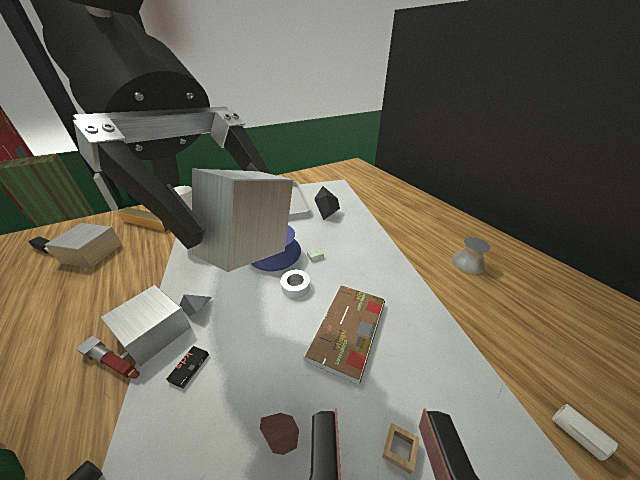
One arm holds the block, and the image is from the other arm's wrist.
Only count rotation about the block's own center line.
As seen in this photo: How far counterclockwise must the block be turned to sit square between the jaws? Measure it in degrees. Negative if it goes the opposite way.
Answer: 15
